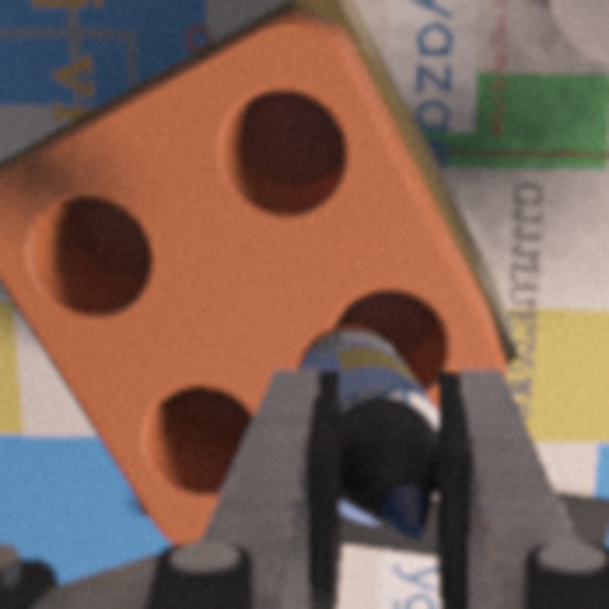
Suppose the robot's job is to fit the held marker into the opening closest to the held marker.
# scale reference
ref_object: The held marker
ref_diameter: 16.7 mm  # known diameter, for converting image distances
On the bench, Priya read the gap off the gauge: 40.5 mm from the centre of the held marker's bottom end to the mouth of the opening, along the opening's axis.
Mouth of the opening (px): (388, 347)
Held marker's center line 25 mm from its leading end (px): (359, 403)
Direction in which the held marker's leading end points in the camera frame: [-0.10, -0.21, 0.97]
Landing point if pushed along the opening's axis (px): (353, 314)
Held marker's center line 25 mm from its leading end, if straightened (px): (342, 425)

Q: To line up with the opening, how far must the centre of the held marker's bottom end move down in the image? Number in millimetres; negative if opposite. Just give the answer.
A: 6.7

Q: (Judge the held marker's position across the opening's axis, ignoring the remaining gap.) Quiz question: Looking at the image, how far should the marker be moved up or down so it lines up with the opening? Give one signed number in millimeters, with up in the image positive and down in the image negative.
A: -6.7 mm

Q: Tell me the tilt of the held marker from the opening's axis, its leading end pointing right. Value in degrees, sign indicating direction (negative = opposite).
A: -6

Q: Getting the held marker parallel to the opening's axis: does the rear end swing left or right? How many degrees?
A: 6 degrees left

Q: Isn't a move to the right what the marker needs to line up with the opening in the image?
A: Yes

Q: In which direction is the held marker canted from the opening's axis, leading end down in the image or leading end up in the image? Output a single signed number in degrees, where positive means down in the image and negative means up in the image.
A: 8

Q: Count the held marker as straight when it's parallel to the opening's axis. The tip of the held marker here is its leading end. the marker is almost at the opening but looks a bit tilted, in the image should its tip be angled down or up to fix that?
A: its tip should be angled up.
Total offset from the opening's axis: 9.4 mm
